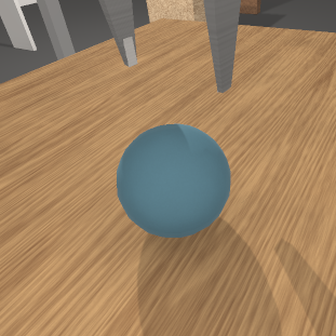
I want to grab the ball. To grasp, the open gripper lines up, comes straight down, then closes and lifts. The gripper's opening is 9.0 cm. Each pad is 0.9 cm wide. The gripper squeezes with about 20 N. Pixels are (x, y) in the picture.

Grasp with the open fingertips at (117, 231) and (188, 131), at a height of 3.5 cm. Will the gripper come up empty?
No.
